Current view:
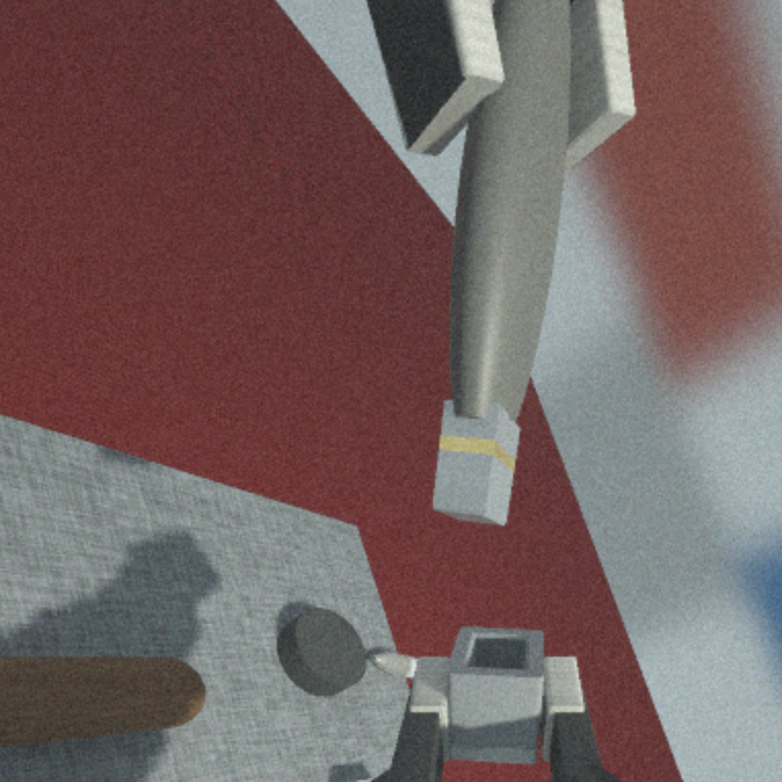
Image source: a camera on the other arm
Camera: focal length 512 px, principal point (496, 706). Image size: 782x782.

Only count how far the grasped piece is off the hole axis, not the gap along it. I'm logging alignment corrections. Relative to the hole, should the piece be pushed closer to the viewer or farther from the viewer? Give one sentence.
It should be pushed closer to the viewer.
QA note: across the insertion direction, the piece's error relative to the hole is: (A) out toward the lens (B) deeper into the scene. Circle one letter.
B
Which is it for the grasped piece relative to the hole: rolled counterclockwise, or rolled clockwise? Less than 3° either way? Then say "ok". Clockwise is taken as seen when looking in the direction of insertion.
clockwise
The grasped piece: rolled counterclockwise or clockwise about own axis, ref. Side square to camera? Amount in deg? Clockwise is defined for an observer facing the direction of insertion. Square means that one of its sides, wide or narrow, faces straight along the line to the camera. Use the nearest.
21° clockwise
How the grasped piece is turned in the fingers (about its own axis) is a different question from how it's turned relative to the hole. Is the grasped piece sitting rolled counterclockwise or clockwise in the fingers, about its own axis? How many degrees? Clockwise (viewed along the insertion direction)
28° counterclockwise
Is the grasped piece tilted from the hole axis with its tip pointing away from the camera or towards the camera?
towards
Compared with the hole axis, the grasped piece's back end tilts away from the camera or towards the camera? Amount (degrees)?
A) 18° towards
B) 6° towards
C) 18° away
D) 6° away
C
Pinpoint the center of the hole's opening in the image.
(498, 650)
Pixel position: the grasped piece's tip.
(470, 518)
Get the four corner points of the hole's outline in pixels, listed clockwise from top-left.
(475, 634), (526, 636), (524, 667), (467, 665)
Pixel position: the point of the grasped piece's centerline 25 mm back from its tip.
(487, 393)
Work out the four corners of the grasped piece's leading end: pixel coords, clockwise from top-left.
(434, 509), (483, 516), (503, 525), (459, 520)
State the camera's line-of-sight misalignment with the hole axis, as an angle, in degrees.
64
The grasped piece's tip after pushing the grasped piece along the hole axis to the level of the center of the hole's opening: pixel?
(471, 632)
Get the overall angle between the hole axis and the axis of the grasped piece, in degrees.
19
